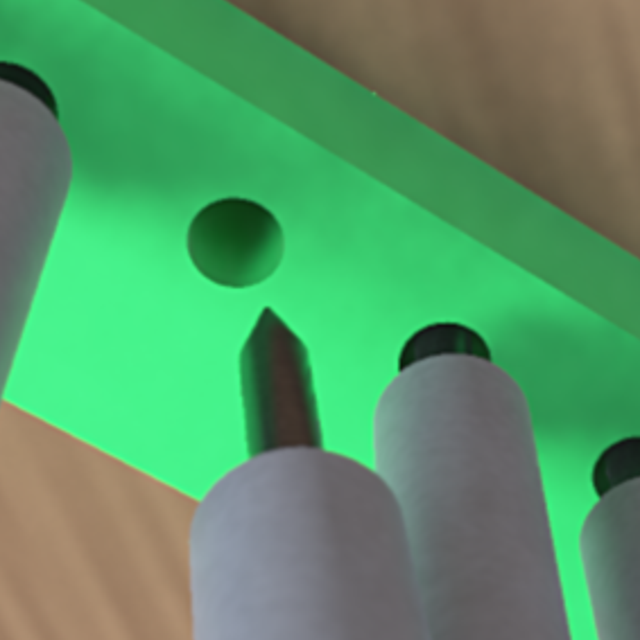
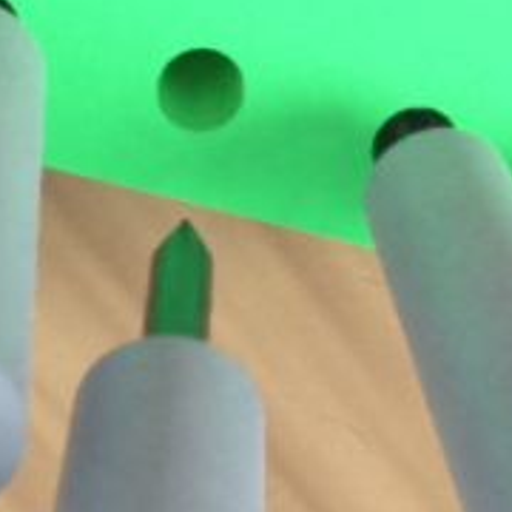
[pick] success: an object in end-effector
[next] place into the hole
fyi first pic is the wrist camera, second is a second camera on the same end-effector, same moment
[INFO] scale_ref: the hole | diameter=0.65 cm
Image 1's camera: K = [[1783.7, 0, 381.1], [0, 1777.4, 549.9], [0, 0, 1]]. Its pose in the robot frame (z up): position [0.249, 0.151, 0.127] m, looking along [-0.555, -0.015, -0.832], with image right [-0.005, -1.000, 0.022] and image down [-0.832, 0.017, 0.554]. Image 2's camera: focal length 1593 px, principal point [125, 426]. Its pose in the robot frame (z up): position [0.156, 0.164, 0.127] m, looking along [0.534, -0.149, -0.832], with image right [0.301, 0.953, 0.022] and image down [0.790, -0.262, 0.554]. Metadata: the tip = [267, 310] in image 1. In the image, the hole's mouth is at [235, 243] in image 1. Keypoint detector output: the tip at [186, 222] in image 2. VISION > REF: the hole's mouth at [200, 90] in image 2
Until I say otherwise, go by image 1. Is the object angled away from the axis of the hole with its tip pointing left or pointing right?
left
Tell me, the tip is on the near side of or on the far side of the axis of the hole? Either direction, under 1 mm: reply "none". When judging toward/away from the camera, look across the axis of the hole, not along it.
near side
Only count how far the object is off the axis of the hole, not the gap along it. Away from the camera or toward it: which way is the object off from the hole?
toward
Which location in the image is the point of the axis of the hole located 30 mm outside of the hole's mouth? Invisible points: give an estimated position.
[209, 477]
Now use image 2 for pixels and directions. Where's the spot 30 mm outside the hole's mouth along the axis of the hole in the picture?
[232, 289]
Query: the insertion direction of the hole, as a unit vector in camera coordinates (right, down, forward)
[-0.02, -0.55, 0.83]
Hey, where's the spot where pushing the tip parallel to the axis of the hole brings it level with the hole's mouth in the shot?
[175, 130]
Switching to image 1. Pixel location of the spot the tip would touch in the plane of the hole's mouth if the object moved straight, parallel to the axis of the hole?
[274, 208]
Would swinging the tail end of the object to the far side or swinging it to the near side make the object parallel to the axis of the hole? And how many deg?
near side, 1°
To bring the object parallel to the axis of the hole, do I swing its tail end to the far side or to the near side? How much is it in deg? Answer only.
near side, 1°
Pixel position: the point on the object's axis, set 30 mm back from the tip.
[308, 619]
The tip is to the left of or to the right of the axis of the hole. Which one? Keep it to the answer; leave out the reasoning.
right
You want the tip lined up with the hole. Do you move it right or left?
left
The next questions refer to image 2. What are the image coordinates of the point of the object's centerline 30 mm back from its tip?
[160, 488]
